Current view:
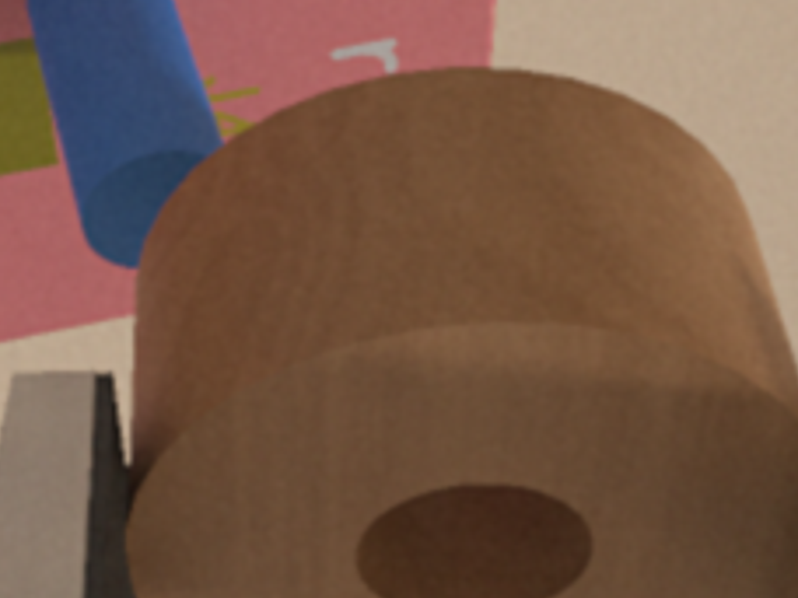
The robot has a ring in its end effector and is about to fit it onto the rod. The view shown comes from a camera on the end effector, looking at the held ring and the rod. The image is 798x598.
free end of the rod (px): (161, 212)
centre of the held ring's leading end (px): (439, 298)
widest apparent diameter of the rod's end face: 163 px
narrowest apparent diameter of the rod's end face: 114 px
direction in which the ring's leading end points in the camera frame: [0.02, -0.70, 0.72]
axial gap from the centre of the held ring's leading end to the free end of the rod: 11.9 mm
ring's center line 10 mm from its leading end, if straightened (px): (492, 418)
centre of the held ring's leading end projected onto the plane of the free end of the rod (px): (385, 173)
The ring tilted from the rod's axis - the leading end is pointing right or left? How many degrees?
right, 12°
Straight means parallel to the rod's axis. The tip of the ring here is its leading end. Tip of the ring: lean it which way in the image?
Left
